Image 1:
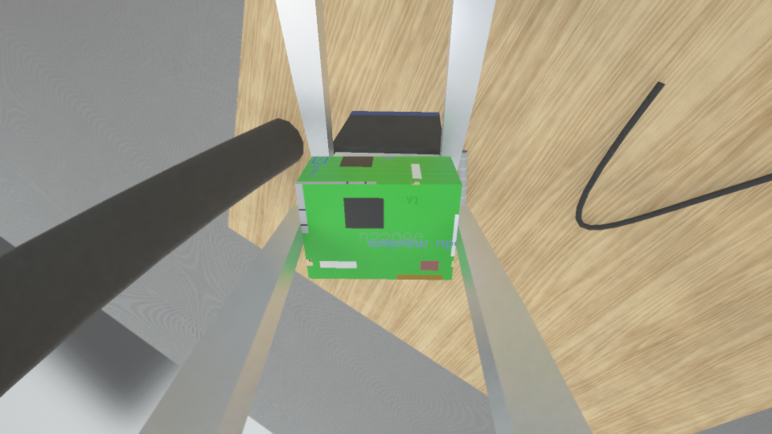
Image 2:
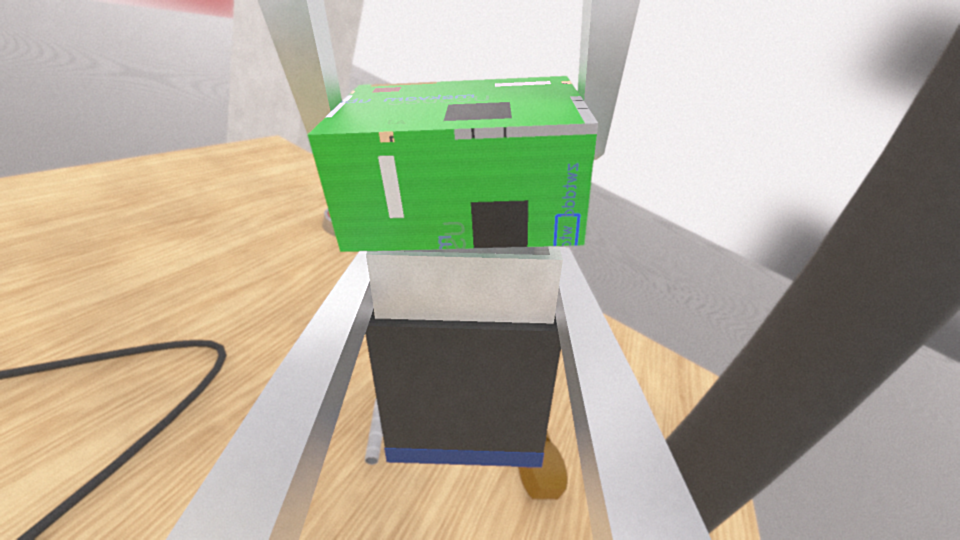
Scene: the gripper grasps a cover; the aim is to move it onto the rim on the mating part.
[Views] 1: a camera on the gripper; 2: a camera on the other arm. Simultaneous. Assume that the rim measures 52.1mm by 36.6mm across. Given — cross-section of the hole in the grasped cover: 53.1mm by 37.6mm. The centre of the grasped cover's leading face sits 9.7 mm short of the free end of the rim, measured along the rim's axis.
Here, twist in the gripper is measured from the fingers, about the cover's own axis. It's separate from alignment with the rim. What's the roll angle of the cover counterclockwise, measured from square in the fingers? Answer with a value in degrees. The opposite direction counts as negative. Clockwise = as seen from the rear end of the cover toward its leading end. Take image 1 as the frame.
0.0
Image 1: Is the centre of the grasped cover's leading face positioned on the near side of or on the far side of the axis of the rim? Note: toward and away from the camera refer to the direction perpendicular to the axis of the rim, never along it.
Near side
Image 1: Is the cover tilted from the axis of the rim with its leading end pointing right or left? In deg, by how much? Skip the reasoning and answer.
Left, 3.2°
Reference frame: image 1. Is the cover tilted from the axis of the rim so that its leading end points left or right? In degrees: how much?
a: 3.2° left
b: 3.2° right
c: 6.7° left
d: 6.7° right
a
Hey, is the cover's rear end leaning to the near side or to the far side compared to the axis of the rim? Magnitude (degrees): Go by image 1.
Near side, 2.7°
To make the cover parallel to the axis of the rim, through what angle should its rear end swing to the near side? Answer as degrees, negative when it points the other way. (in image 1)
-2.7
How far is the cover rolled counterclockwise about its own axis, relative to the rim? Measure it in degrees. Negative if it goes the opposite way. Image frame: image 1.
0.0
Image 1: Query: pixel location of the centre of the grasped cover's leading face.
(381,200)
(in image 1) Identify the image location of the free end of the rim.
(383,206)
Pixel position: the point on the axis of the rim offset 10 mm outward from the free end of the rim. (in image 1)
(381,217)
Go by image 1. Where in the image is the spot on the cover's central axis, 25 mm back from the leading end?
(379,231)
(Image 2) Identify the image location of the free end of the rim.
(467,224)
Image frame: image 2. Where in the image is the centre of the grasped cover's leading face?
(465,207)
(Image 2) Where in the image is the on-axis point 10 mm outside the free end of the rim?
(467,193)
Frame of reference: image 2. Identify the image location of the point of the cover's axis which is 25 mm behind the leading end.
(458,113)
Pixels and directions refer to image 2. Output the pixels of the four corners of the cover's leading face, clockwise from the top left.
(377,179), (560,173), (584,246), (340,252)
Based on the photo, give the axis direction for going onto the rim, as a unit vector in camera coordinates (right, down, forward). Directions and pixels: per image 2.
[-0.02, 0.84, 0.55]
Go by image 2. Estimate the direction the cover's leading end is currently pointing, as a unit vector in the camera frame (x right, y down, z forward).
[0.05, 0.81, 0.58]
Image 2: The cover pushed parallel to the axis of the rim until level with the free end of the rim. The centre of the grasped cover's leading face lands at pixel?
(465,238)
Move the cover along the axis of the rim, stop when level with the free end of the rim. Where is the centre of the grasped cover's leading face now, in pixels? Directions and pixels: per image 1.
(383,190)
